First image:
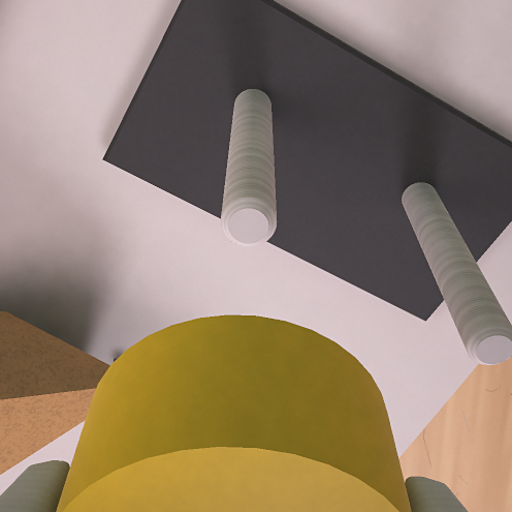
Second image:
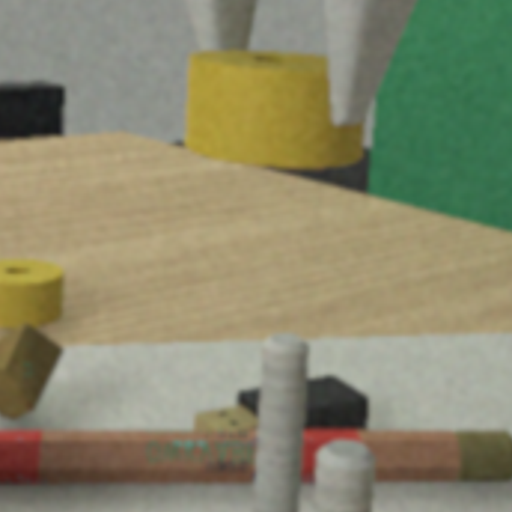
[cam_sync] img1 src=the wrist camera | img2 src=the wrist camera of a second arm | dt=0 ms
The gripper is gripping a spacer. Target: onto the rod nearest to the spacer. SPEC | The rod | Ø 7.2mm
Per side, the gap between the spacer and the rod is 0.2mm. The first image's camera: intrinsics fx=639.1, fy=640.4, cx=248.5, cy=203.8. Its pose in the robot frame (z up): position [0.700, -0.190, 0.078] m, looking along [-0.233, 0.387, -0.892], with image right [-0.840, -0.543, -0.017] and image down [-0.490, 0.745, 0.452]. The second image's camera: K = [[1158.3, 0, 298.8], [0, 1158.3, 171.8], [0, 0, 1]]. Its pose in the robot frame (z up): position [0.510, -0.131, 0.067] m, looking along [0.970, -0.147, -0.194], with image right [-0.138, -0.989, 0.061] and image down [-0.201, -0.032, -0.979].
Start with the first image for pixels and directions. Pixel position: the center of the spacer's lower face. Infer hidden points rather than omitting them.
(238, 433)
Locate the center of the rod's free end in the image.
(248, 226)
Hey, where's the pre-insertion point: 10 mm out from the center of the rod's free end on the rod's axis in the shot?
(247, 269)
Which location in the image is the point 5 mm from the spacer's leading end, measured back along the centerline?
(236, 481)
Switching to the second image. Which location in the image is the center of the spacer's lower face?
(274, 150)
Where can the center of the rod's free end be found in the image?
(286, 338)
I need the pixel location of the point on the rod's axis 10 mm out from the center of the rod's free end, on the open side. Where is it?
(290, 276)
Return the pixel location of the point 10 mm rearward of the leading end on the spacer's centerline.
(278, 83)
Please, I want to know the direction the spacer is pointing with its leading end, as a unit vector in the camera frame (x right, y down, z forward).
[-0.06, 0.98, 0.20]
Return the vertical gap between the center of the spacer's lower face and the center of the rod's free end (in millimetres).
29.9
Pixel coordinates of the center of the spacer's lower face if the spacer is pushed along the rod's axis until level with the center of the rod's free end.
(262, 343)
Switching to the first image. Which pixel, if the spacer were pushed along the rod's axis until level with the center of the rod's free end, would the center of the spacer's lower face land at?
(245, 256)
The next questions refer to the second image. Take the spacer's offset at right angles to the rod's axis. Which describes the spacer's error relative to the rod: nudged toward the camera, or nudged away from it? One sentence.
It's nudged toward the camera.
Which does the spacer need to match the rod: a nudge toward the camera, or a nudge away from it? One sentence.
It needs a nudge away from the camera.
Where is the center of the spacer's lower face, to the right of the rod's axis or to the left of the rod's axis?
Left
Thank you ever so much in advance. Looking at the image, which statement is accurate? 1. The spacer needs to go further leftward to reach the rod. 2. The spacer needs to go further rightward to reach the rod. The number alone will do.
2
